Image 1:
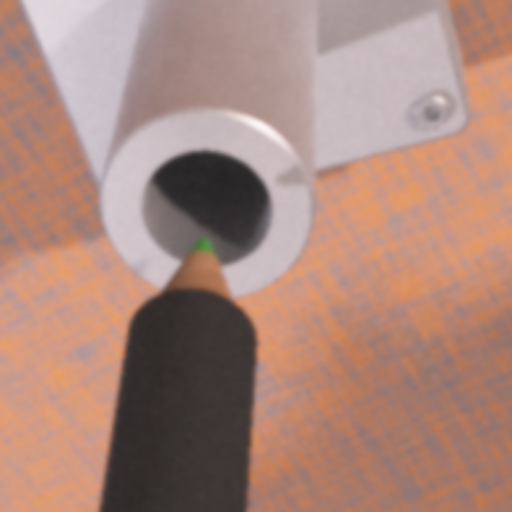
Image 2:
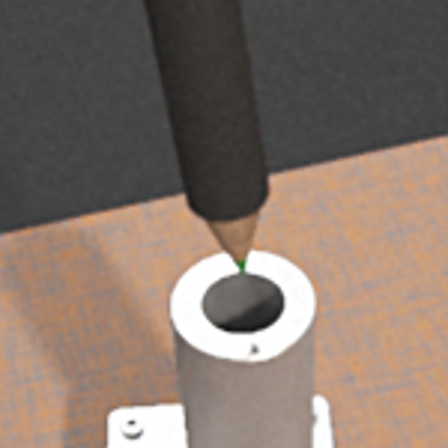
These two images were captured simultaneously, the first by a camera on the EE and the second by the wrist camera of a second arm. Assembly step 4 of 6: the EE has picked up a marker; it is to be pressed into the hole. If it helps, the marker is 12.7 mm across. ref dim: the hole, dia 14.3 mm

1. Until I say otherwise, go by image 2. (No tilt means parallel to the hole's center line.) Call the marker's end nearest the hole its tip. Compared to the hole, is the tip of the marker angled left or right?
Right.
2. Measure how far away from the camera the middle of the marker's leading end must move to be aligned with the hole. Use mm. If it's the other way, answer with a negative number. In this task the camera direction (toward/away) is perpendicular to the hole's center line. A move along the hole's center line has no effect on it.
0.1
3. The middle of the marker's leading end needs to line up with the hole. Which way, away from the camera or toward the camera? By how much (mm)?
away, 0.1 mm
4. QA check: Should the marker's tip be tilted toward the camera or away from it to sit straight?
The tip should be tilted 2.1° away from the camera.
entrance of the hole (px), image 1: (207,210)
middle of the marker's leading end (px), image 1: (203,243)
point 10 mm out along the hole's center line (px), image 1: (201,256)
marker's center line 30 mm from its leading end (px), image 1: (182,434)
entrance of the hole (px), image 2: (243,302)
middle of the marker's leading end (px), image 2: (242,270)
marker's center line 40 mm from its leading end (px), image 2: (204,65)
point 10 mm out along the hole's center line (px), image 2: (241,259)
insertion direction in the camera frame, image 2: [0.00, 0.72, 0.69]
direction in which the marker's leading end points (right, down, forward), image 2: [0.10, 0.74, 0.66]
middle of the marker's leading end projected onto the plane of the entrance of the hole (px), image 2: (244,303)
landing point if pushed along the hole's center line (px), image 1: (207,208)
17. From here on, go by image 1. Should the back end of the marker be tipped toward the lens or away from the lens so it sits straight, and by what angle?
Toward the lens, 6.0°
